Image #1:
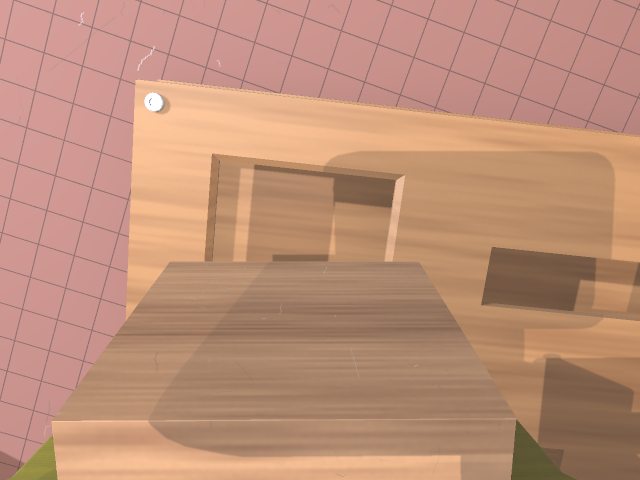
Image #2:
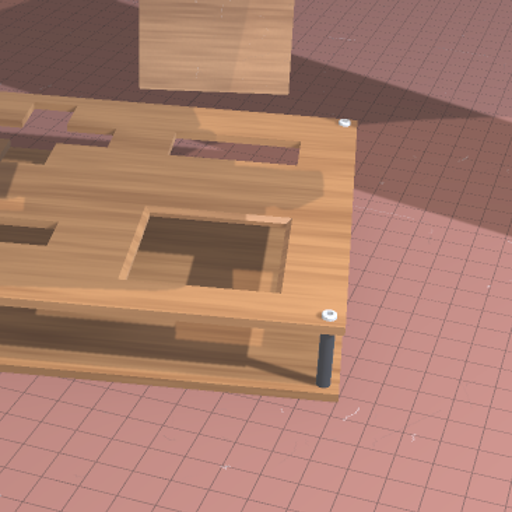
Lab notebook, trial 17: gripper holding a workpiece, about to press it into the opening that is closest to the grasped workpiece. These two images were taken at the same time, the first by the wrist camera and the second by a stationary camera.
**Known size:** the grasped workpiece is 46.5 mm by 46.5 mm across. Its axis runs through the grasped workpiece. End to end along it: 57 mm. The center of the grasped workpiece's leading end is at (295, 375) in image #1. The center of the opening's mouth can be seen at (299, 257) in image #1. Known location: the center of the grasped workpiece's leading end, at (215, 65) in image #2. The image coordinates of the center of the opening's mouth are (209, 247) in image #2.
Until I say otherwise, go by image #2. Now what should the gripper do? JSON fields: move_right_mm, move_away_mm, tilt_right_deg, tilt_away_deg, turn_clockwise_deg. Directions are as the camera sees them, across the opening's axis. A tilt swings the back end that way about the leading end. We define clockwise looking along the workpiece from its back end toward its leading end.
{"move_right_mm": -0.2, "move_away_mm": -5.7, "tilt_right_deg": 0, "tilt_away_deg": 0, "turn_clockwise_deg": 6}

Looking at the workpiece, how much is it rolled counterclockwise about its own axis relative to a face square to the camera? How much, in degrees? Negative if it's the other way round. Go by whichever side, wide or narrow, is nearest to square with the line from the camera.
0
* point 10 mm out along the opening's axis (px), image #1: (298, 266)
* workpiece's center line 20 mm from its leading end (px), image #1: (293, 429)
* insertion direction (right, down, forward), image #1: [-0.02, -0.25, 0.97]
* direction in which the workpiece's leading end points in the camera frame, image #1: [-0.02, -0.25, 0.97]
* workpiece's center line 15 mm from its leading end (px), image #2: (216, 20)
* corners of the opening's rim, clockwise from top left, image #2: (149, 208), (286, 220), (275, 289), (124, 276)
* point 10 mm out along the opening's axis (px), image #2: (210, 221)
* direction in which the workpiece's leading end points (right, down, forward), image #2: [-0.05, 0.84, 0.54]
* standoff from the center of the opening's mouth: 65 mm
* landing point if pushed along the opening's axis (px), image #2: (210, 239)
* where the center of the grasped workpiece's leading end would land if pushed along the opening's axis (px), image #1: (298, 275)
